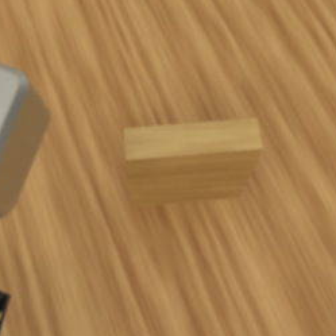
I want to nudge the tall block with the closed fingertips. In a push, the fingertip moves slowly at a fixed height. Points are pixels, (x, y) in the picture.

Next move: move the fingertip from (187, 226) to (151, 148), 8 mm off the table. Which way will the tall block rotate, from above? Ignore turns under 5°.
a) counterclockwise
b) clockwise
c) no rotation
b
